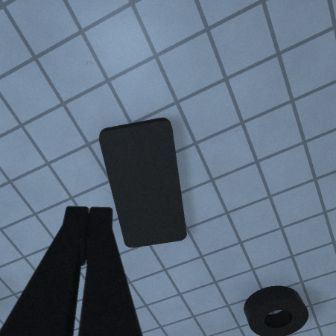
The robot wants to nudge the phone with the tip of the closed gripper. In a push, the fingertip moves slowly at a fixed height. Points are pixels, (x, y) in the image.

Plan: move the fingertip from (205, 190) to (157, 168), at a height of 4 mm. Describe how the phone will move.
It slides, and turns counterclockwise by about 20° (seen from above).
